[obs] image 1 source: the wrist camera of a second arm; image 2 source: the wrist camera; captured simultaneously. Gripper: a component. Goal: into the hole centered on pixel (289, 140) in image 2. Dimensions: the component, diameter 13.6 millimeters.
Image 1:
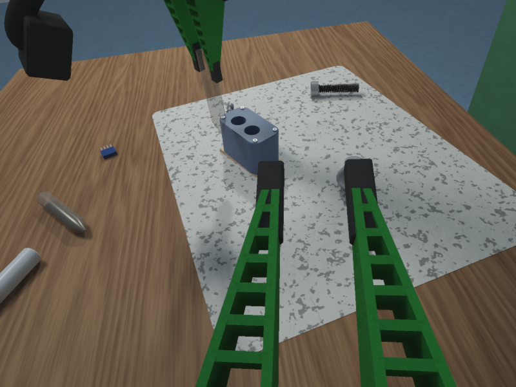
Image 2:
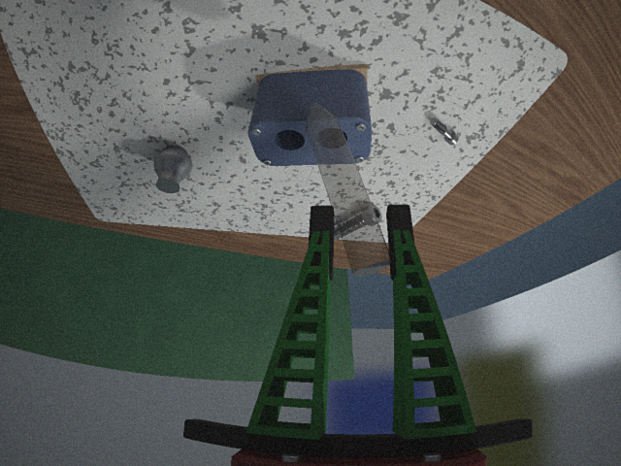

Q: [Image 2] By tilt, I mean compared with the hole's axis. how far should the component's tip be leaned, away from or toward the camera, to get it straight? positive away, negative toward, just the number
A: +2°
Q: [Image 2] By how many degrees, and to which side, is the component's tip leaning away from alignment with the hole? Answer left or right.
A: 18 degrees, left
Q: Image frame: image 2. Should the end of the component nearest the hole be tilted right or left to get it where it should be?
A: right
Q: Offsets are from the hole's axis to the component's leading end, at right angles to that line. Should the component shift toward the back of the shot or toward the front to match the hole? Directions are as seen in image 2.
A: Toward the back
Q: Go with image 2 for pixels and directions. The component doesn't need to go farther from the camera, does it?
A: Yes, it does.
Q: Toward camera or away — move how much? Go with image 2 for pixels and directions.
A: 27.0 mm away from the camera.
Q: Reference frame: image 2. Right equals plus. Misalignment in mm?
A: 9.7 mm
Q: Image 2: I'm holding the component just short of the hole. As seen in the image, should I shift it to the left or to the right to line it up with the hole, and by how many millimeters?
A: To the left, 9.7 mm
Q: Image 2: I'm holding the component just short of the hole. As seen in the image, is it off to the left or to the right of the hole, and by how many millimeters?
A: To the right, 9.7 mm
